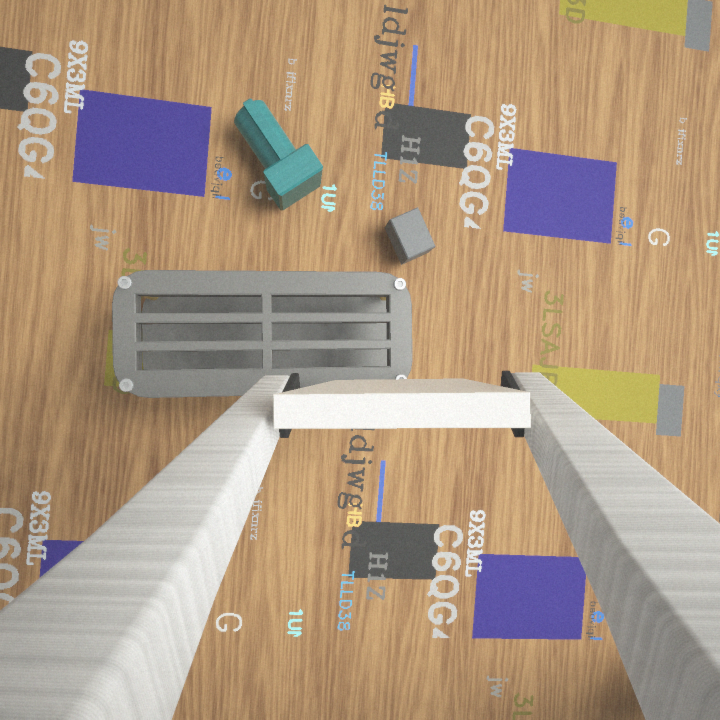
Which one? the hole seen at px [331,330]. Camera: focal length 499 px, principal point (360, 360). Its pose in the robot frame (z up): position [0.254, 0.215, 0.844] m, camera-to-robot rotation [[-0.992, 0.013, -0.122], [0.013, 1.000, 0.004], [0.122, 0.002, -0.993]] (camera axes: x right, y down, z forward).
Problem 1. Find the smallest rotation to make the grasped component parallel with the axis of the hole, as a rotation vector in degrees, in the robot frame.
[-1, -11, 0]

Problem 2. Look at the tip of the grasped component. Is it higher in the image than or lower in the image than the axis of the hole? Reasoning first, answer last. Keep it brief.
Tip at (398, 387), hole at (331, 330)
Gap along the axis ≈ 21.2 mm
Pushed straight in, it lands at (389, 385)
Its miss has a component of 54.1 px toward the bottom of the picture
Scale that way ≈ 2.31 px/mm
Offset = 54.1 / 2.31 = 23.4 mm
Answer: Lower

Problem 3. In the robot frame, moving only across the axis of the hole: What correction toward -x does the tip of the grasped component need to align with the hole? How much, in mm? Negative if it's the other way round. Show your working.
Move to the right ≈ -25.1 mm, along [-1.00, 0.01, 0.00]
Move toward the bottom of the picture ≈ -23.4 mm, along [0.01, 1.00, 0.00]
x: -25.1 × -1.0 + -23.4 × 0.01 = 24.9 mm
Answer: -24.9

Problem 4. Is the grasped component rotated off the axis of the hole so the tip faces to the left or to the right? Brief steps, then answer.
Tip at (398, 387)
50 mm back along its center line: (399, 395)
If it were straight, that would be at (432, 397)
The difference has a component of 33.1 px to the left
At about 3.34 px/mm, that's 33.1 / 3.34 = 9.9 mm
Its tail end leans asin(9.9 / 50) = 11° that way, so its tip points to the right
Answer: Right

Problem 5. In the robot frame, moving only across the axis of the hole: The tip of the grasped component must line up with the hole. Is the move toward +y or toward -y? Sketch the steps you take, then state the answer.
Move to the right ≈ -25.1 mm, along [-1.00, 0.01, 0.00]
Move toward the bottom of the picture ≈ -23.4 mm, along [0.01, 1.00, 0.00]
y: -25.1 × 0.01 + -23.4 × 1.0 = -23.7 mm
Answer: -y
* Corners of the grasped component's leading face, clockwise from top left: (335, 379), (463, 378), (463, 395), (335, 397)
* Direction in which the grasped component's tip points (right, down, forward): [0.08, 0.01, 1.00]
